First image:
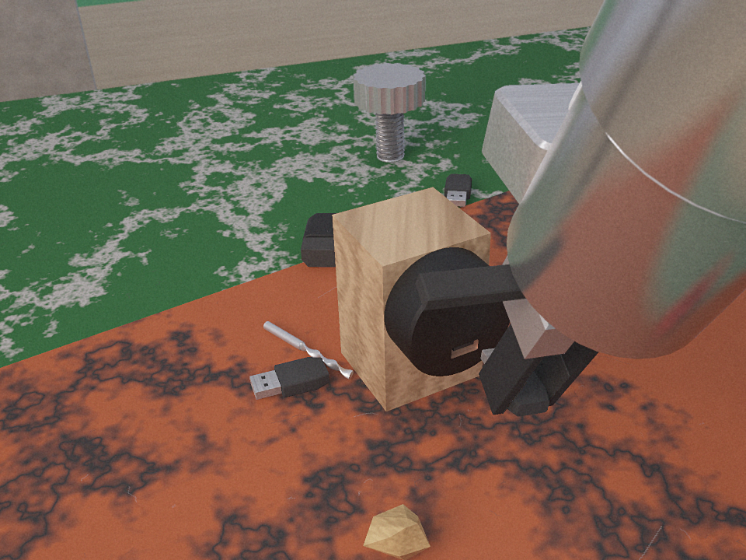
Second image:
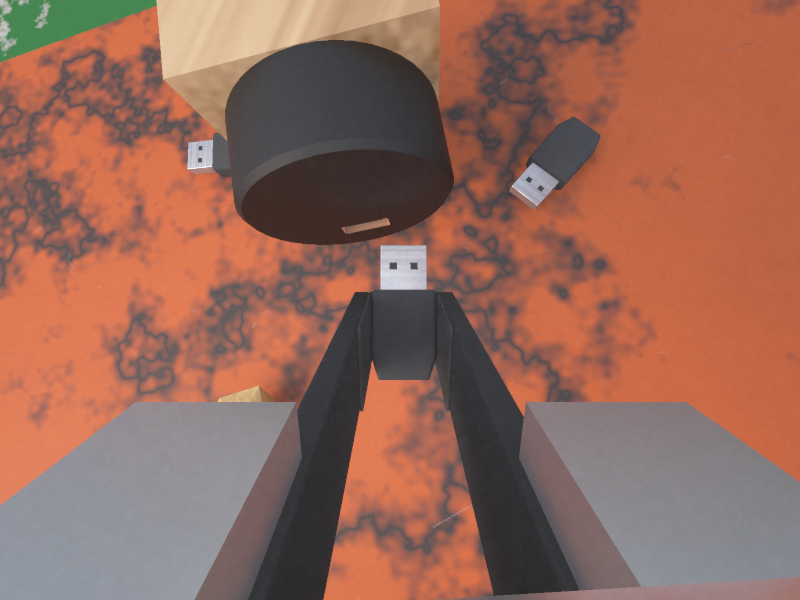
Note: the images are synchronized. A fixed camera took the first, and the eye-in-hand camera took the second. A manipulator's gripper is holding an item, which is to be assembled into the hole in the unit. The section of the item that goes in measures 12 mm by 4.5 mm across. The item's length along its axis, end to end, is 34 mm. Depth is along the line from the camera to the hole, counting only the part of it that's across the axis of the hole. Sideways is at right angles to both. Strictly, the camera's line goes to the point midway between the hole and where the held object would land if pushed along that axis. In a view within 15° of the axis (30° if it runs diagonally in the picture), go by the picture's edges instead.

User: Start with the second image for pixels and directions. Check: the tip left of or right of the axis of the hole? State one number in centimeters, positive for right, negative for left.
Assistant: +0.9

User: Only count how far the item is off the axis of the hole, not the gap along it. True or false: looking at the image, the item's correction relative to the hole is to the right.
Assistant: False

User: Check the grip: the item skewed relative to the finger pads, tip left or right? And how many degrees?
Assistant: 0 degrees

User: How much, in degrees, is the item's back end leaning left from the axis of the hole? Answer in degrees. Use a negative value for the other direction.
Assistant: +10

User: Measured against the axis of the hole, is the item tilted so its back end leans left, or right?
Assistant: Left

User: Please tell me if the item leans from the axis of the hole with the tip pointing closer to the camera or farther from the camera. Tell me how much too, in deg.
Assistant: Closer, 1 degree

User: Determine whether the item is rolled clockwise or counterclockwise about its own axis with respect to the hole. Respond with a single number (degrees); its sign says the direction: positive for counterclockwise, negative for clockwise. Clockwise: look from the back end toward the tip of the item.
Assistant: -6

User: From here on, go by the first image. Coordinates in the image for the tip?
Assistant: [494, 352]

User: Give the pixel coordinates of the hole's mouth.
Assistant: [464, 349]

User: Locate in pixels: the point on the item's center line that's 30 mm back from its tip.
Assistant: [528, 401]

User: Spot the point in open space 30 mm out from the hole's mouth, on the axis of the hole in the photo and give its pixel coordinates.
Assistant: [507, 393]

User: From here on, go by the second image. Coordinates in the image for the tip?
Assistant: [403, 246]

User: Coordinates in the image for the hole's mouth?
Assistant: [366, 226]

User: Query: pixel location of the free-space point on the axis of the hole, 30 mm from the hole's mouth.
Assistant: [384, 335]

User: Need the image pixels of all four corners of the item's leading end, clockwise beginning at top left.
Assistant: [380, 244], [426, 244], [425, 249], [381, 249]

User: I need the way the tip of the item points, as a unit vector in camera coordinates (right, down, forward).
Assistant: [0.00, -0.99, 0.12]

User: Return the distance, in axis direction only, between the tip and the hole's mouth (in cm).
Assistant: 0.8 cm

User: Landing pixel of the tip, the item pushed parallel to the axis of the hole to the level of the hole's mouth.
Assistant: [398, 218]

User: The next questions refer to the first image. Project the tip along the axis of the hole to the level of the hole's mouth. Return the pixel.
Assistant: [483, 341]
